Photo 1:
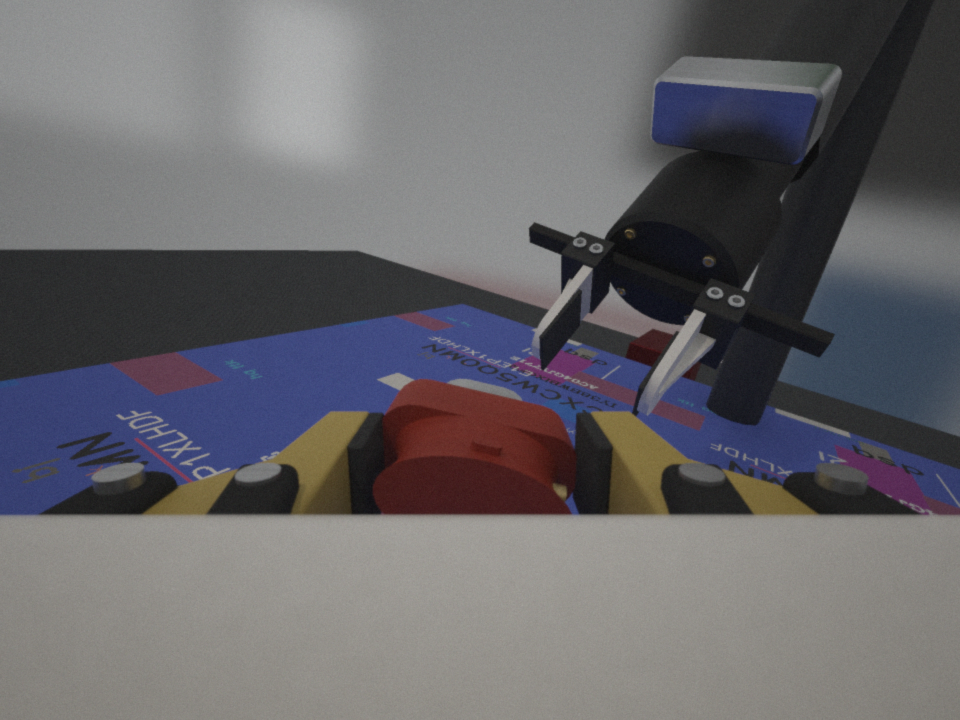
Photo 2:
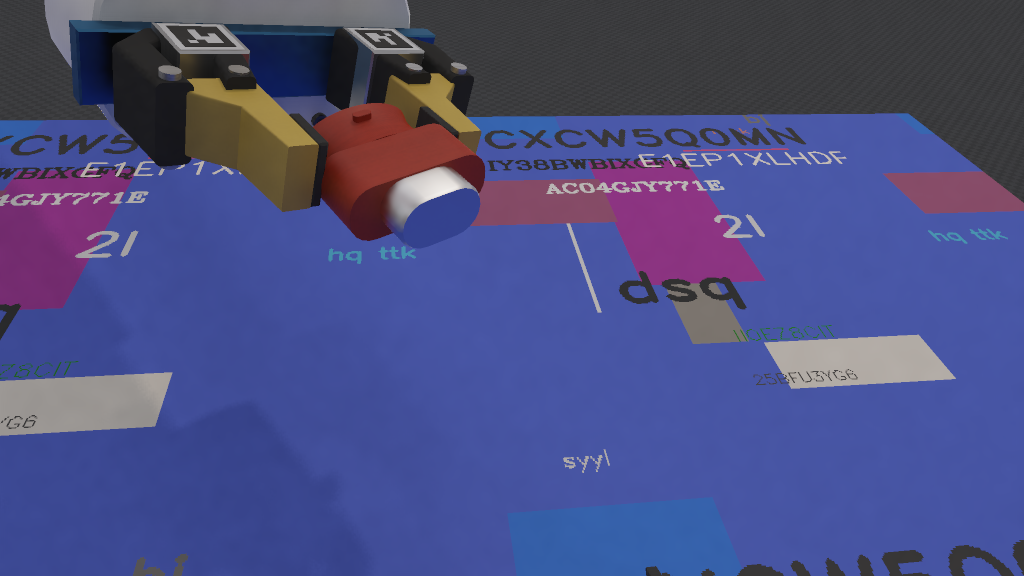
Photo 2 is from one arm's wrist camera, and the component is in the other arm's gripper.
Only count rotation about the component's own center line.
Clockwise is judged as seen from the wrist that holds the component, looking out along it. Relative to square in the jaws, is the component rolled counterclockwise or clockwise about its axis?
Clockwise
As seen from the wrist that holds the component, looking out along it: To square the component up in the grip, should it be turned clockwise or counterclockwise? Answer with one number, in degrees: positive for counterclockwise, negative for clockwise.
13
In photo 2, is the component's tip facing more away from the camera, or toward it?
Toward
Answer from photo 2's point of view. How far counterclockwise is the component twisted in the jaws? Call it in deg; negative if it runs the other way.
13
